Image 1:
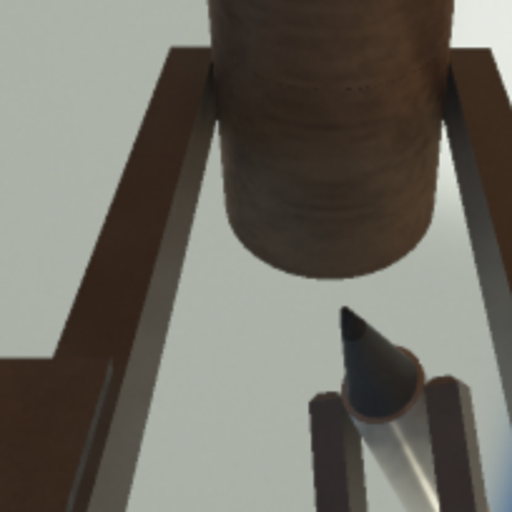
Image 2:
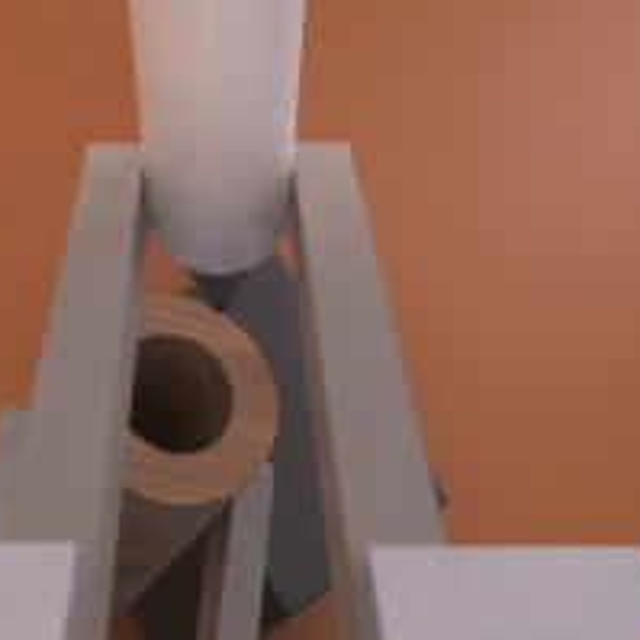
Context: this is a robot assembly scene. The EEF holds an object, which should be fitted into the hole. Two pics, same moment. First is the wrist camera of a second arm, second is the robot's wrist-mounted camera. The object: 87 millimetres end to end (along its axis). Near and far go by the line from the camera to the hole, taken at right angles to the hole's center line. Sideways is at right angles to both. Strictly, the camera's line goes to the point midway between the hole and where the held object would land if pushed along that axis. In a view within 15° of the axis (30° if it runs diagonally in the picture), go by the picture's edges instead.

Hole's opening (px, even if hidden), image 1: (329, 194)
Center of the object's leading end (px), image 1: (343, 310)
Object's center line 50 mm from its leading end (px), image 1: (428, 471)
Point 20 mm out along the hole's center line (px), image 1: (329, 282)
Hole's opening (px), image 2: (174, 392)
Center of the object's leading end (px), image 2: (219, 308)
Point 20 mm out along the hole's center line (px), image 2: (222, 326)
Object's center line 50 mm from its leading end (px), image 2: (216, 29)
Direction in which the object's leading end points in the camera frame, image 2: [0.04, 0.64, 0.77]
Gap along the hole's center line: 25.6 mm
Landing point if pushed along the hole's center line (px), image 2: (157, 395)
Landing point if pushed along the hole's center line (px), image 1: (346, 200)

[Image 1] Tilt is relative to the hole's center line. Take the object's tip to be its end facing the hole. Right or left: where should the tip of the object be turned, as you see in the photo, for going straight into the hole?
right

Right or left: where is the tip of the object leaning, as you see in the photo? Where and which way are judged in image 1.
left

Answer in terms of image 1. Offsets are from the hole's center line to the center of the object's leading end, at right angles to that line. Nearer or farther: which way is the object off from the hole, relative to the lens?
Nearer

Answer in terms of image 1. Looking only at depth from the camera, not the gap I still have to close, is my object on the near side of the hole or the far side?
It's on the near side.

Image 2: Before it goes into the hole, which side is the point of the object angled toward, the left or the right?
It's angled toward the right.
